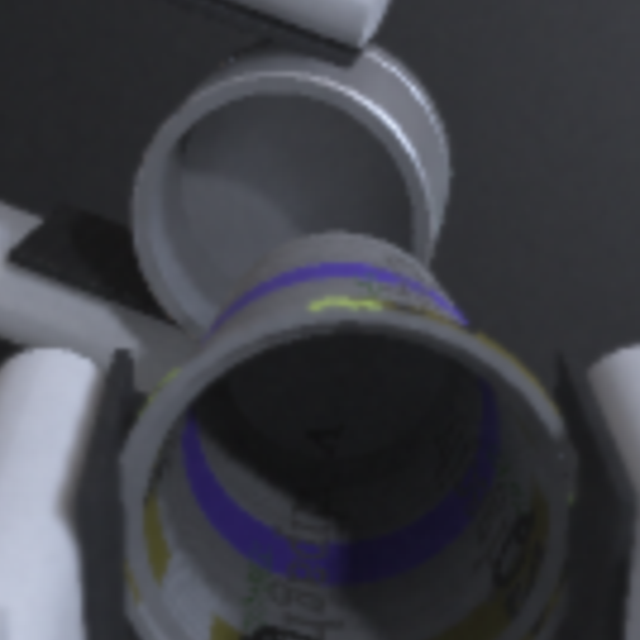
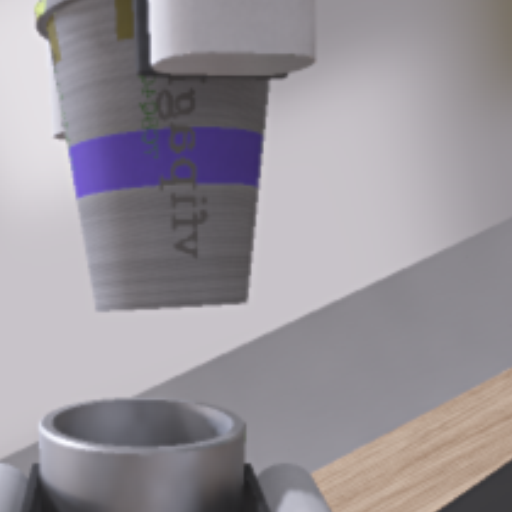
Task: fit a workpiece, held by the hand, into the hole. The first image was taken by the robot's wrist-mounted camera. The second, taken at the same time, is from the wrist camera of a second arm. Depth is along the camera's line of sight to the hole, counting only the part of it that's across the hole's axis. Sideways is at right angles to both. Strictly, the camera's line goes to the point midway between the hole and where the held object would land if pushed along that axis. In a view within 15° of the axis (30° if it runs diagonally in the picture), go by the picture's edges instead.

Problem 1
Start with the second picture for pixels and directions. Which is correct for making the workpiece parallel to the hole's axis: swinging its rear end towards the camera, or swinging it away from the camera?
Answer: towards
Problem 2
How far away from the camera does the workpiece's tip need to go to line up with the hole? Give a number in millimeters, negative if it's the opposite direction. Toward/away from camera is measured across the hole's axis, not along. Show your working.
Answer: The second picture: leading end at [171, 307], hole at [142, 421]
The first picture: leading end at [334, 351], hole at [280, 228]
Let g be the gap along the axis, d the offset away from the second picture's camera, and s the offset to the right in the second picture
s ≈ 4.0 mm
In the second picture it looks 17.0 mm out along the axis: 0.97 g + 0.26 d = 17.0
In the first picture it looks 10.0 mm across the axis (right is positive): 0.99 d + 0.12 s = 10.0
Solving: g = 14.9 mm, d = 9.6 mm
Final answer: -9.6
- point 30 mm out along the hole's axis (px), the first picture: [226, 325]
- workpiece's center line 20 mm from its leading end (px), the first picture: [339, 431]
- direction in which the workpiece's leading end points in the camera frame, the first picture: [0.03, -0.44, 0.90]
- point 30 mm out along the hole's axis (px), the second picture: [144, 204]
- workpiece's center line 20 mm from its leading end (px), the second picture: [166, 165]
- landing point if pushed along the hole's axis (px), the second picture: [169, 405]
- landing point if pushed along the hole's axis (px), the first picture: [353, 301]
